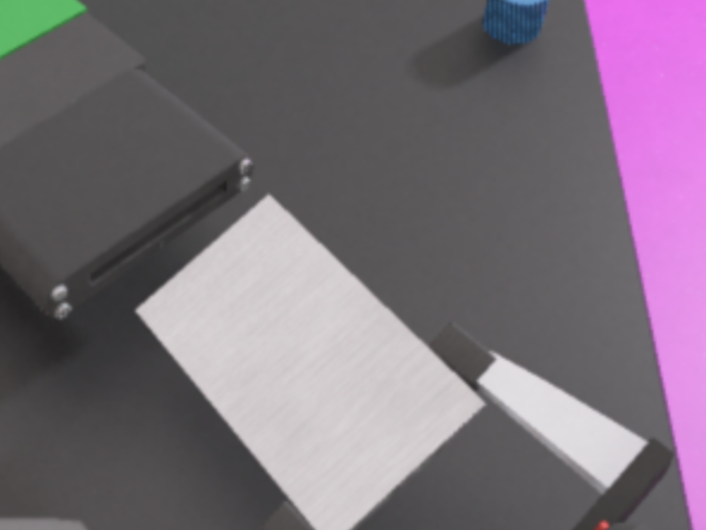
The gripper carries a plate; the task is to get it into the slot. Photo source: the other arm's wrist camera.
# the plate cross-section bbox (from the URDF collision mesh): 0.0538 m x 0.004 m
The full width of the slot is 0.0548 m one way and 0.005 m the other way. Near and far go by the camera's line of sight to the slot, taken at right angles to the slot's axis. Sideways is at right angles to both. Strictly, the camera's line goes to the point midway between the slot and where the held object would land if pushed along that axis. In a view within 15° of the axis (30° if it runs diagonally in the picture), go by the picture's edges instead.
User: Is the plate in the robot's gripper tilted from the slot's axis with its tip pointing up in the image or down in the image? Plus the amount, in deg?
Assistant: 5° up
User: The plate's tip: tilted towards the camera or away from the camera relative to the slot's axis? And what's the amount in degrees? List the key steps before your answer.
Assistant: Tip at x=204, y=254
50 mm back along its center line: x=312, y=371
If it were straight, that would be at x=324, y=363
The difference has a component of 3.0 px towards the camera
At about 1.2 px/mm, that's 3.0 / 1.2 = 2.5 mm
Its rear end leans asin(2.5 / 50) = 3° that way, so its tip points away from the camera
Final answer: 3° away
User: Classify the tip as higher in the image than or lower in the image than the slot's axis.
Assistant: Higher
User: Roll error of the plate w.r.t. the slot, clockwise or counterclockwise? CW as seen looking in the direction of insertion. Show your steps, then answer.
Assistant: Across its tip, its midline runs from x=137, y=312 to x=270, y=197
Matched to the slot, that would run from x=131, y=297 to x=273, y=213
So it's rolled about 20° counterclockwise
Final answer: Counterclockwise
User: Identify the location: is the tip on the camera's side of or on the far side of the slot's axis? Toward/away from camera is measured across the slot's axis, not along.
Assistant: Far side
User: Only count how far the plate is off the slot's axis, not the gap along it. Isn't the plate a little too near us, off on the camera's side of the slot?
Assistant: No
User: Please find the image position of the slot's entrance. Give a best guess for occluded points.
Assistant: x=160, y=232
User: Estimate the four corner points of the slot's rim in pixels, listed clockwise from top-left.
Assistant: x=90, y=275, x=225, y=182, x=225, y=192, x=92, y=284
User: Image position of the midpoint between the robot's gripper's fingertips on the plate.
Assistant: x=359, y=425
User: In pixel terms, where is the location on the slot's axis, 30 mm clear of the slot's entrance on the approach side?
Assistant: x=226, y=292
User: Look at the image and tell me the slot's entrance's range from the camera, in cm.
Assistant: 33.8 cm
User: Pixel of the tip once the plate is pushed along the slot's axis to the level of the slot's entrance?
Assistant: x=172, y=225
